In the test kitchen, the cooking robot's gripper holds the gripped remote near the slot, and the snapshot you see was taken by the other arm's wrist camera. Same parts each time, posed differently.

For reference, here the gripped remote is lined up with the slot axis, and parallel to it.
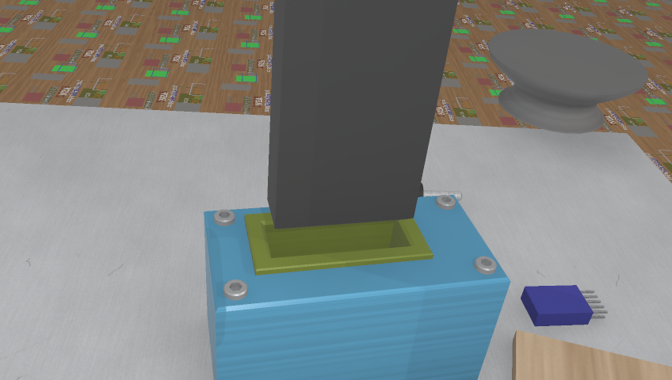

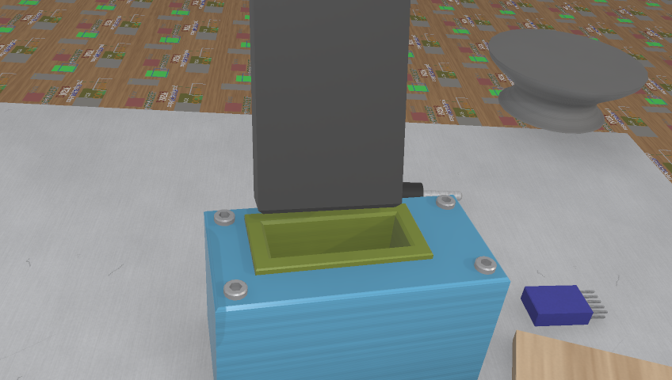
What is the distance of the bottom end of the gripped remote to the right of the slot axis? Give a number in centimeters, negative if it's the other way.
-0.37

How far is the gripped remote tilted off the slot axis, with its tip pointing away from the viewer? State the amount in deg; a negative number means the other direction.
-19

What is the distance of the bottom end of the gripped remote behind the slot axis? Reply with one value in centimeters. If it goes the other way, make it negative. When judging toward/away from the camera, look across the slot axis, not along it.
-0.09

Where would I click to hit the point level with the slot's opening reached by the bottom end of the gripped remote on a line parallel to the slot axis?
(323, 233)

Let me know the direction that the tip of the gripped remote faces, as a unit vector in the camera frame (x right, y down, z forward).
[-0.01, 0.96, 0.27]

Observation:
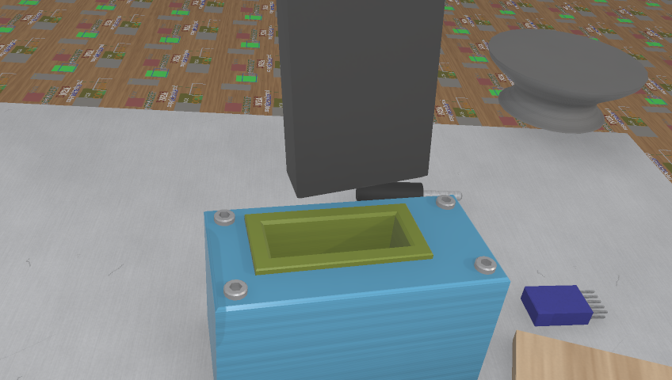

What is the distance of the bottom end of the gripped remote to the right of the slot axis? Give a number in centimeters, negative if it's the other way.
0.35

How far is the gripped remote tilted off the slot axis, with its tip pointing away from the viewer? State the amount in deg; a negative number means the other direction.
2

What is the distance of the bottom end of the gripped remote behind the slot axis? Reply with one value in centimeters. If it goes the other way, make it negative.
1.25

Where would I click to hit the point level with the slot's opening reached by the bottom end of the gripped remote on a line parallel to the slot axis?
(352, 208)

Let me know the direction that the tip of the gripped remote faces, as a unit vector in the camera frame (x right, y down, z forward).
[0.00, 0.81, 0.59]

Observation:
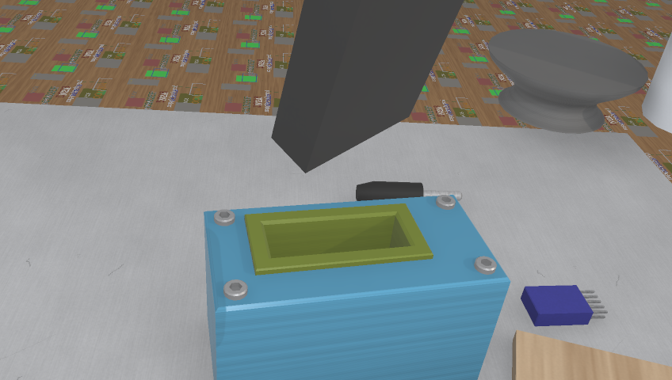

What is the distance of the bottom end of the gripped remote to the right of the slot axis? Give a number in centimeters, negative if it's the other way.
-0.18

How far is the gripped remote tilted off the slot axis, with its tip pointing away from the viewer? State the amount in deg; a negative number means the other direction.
16

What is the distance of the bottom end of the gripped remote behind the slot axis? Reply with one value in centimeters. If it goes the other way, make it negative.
0.55

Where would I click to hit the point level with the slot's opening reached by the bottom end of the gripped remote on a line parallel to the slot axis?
(332, 220)

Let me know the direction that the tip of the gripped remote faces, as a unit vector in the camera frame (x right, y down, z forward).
[-0.24, 0.60, 0.76]

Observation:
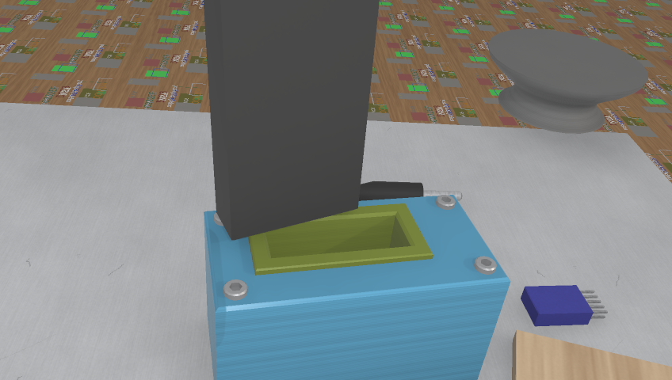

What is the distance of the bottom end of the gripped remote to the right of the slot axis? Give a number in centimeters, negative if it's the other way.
-1.44

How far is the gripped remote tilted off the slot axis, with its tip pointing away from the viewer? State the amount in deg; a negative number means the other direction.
1

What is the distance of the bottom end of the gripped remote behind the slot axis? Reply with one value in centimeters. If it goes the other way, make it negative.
0.54

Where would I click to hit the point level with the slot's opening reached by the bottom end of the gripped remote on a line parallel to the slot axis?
(288, 217)

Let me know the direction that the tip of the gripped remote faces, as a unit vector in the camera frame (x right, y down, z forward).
[-0.06, 0.81, 0.58]

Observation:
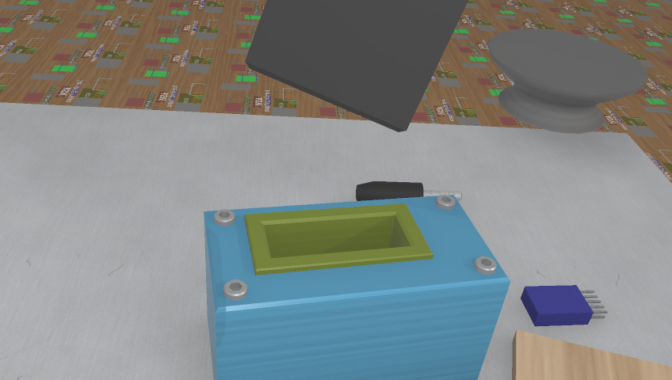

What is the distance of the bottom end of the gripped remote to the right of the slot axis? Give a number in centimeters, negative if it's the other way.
-0.63

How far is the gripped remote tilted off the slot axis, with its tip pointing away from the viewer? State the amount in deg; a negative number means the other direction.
-13

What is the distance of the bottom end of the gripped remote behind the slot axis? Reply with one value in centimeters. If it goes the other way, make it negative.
-0.85

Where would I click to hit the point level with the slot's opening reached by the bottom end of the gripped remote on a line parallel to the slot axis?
(312, 250)

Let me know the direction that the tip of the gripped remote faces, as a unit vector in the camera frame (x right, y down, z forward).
[-0.38, 0.85, 0.35]

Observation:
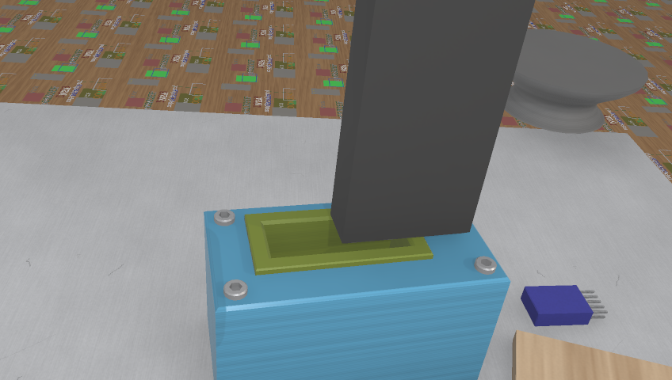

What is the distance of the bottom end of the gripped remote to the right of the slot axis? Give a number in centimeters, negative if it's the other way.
1.72

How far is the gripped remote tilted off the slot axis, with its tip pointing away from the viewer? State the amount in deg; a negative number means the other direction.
0

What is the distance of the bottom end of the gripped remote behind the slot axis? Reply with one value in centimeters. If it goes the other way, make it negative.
0.71

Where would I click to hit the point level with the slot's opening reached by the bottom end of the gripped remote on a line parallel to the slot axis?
(399, 227)

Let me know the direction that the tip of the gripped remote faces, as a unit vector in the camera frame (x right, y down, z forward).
[-0.10, 0.82, 0.57]

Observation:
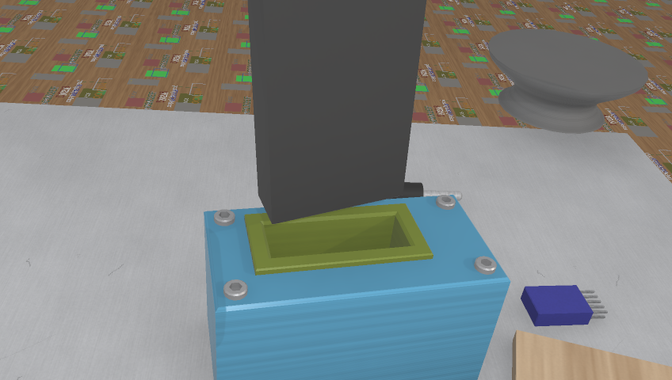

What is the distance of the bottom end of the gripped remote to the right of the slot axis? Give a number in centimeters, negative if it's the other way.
-0.29

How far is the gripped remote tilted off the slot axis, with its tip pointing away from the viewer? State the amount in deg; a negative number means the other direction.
3

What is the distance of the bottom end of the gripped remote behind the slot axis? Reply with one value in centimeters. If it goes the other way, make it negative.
0.50

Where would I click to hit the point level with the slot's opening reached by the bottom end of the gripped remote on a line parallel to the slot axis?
(328, 221)

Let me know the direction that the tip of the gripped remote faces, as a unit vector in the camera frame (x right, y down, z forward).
[-0.03, 0.79, 0.61]
